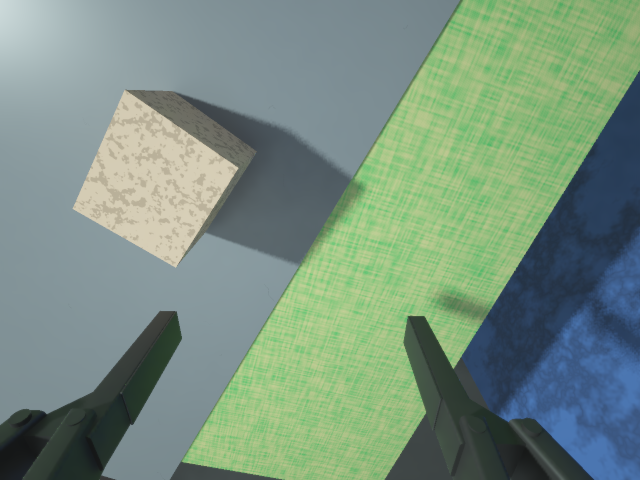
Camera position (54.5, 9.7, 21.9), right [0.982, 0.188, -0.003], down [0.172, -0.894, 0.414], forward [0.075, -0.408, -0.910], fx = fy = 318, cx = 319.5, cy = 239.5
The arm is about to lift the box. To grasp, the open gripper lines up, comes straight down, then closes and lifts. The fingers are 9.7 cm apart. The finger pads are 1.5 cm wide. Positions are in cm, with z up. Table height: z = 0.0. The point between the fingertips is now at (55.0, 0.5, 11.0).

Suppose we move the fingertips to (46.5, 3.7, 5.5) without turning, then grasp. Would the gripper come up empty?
Yes

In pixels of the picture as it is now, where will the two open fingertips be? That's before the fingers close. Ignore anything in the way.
(58, 184) and (243, 188)

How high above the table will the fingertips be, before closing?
5.5 cm

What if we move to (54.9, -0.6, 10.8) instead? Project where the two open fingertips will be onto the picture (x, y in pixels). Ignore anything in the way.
(180, 341) and (395, 346)

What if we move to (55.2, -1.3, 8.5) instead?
(202, 321) and (387, 325)

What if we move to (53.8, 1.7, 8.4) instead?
(176, 266) and (377, 270)

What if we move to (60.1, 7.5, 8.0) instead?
(326, 172) and (546, 177)

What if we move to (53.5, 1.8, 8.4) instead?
(170, 263) and (370, 267)

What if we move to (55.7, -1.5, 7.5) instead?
(217, 315) and (391, 318)
